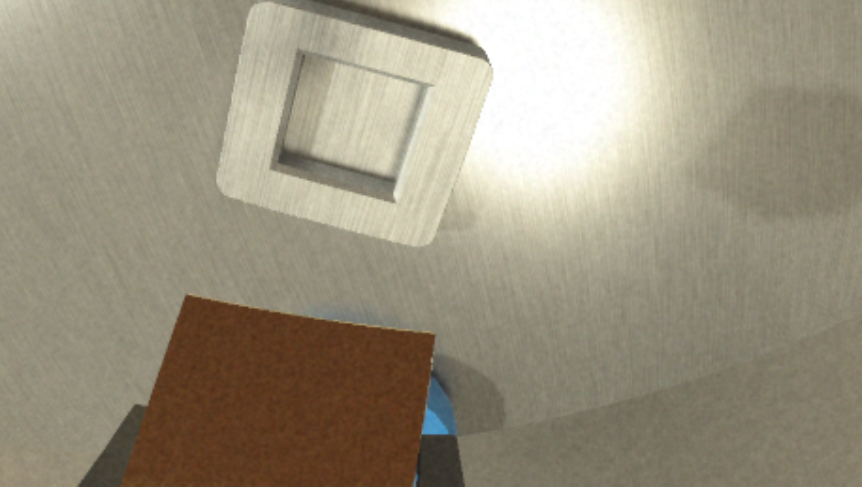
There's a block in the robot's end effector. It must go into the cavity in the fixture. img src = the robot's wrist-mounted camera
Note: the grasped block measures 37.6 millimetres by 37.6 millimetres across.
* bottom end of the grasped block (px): [320, 356]
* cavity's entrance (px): [349, 129]
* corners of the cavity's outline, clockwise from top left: [302, 55], [428, 89], [392, 197], [276, 166]
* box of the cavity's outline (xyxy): [276, 55, 428, 197]
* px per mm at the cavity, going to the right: 3.2
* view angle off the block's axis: 73 degrees
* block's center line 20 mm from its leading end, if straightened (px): [302, 447]
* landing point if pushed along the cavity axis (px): [364, 121]

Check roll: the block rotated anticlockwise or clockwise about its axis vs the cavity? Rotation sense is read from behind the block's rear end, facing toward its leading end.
anticlockwise

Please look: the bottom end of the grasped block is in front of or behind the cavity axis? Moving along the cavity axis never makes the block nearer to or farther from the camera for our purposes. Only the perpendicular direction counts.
in front

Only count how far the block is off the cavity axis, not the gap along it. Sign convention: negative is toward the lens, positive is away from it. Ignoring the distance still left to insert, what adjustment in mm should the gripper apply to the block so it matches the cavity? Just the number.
3.9

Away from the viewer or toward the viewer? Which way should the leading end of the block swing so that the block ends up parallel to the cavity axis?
away
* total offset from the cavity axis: 5.6 mm
